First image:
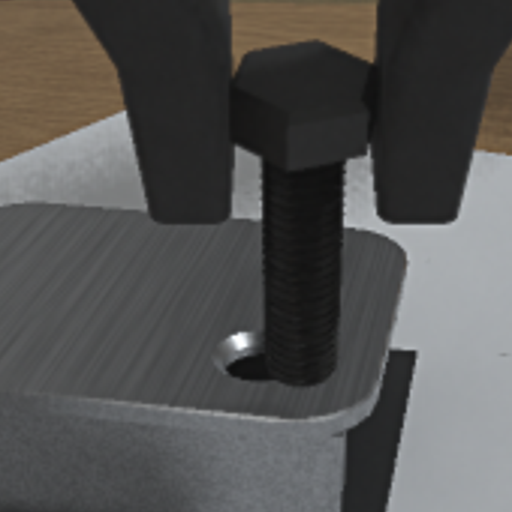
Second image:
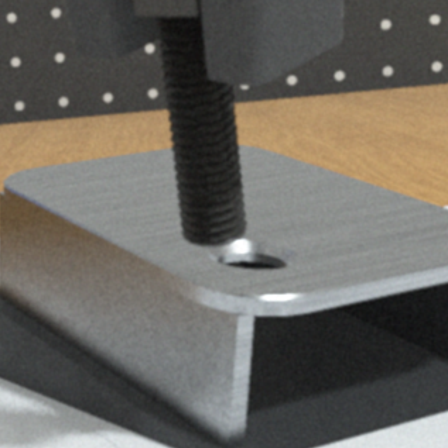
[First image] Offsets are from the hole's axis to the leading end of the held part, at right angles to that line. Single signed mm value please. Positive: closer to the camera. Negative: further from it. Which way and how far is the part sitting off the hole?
17
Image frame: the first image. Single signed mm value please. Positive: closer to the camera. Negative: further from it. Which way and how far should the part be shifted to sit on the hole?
-17
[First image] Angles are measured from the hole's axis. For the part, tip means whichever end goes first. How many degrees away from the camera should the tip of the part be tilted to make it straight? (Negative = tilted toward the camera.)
-13.4°
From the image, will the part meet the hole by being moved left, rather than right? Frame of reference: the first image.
Yes
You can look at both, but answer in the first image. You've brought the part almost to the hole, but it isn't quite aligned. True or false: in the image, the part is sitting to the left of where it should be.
False
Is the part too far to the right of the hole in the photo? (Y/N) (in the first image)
Y
